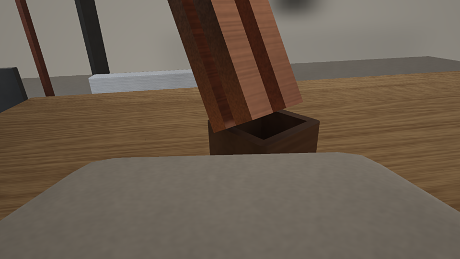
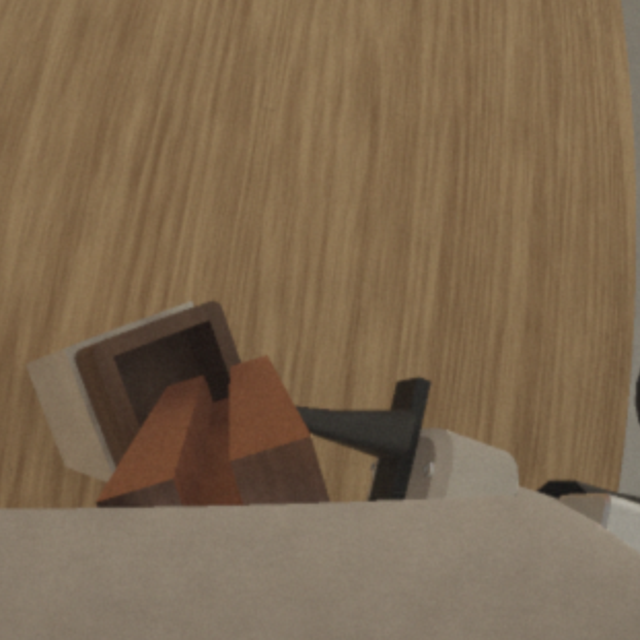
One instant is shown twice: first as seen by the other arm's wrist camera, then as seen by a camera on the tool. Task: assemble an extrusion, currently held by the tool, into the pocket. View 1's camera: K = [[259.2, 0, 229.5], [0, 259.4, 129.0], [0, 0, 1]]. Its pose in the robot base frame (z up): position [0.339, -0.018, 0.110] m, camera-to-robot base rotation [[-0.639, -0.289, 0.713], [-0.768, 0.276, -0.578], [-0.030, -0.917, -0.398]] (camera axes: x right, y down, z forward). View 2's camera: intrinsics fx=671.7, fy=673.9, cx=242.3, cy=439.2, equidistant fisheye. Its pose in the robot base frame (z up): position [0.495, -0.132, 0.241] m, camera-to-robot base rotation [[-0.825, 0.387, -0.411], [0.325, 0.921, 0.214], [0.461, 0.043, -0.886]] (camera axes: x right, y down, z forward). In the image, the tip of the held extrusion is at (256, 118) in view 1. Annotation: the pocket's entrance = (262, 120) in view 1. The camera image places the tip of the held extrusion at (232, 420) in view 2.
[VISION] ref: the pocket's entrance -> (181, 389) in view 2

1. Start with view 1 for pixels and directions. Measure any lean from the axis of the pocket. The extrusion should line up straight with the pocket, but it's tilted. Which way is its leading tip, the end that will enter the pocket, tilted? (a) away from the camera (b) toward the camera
b

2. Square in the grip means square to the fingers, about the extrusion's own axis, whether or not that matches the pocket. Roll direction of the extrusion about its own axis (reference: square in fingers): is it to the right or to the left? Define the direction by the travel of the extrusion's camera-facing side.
Right

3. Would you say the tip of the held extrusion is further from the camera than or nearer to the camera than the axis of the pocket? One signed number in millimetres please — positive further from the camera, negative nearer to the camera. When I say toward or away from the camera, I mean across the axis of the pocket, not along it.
-15.5

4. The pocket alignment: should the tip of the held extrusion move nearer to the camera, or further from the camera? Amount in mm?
15.5 mm further

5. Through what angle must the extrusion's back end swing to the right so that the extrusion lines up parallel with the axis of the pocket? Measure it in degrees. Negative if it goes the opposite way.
20

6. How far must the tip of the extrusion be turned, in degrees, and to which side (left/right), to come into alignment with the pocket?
20 degrees, left

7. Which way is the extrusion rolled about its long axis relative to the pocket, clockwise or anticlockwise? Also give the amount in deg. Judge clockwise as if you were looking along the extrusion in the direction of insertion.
2 deg clockwise
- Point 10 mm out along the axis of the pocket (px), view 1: (262, 102)
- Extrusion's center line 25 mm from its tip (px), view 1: (238, 65)
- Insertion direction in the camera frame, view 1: [0.03, 0.92, 0.40]
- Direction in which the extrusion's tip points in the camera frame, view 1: [0.33, 0.94, 0.02]
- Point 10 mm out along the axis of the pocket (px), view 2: (195, 388)
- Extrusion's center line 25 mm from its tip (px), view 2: (233, 439)
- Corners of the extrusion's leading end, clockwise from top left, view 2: (167, 386), (267, 354), (297, 453), (199, 483)
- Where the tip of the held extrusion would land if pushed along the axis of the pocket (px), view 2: (221, 419)
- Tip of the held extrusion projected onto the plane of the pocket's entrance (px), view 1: (256, 133)

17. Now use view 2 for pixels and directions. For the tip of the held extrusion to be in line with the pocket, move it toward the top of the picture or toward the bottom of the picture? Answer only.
Up

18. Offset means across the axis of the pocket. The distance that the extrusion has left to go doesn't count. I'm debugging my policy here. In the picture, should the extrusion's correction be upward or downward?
Upward

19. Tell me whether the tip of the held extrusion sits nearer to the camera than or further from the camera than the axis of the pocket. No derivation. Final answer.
Further
